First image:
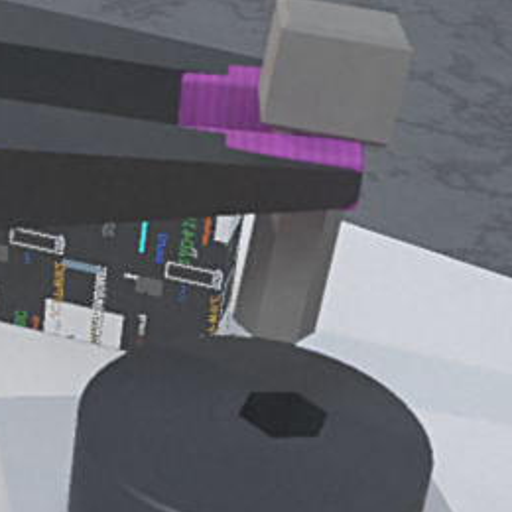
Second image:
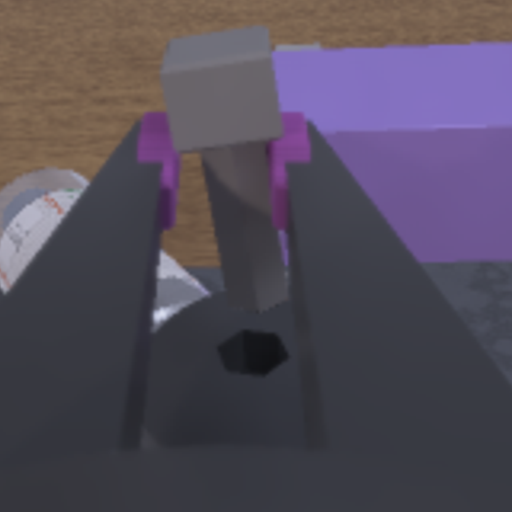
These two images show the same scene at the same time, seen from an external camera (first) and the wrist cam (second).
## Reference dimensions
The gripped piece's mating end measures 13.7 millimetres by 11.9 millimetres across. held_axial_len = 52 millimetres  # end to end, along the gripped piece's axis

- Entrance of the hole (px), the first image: (283, 414)
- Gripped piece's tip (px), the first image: (272, 328)
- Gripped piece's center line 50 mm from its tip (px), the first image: (340, 32)
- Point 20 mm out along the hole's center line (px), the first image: (301, 312)
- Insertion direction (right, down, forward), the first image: [-0.08, 0.87, 0.49]
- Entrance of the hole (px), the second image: (252, 352)
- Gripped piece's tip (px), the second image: (258, 296)
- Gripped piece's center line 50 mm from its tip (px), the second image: (217, 56)
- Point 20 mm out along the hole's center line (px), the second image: (248, 271)
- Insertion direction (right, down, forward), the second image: [0.05, 0.92, 0.38]
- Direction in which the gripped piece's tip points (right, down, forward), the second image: [0.16, 0.93, 0.32]
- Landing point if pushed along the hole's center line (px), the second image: (261, 365)
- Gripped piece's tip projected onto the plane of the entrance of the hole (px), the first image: (257, 416)
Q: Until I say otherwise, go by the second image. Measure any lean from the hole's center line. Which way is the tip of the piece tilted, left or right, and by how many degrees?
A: Right, 6 degrees
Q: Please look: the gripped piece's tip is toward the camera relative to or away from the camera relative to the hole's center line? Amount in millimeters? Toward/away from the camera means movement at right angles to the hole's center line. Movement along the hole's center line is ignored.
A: Toward, 4.4 mm
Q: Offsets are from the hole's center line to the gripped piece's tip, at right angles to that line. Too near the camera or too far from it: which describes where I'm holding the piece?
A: Too near the camera.
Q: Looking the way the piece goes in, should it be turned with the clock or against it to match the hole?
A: Against it
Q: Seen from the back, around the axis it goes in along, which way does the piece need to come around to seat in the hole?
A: Counterclockwise
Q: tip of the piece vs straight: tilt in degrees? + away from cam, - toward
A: -3°
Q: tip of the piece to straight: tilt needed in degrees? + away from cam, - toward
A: +3°
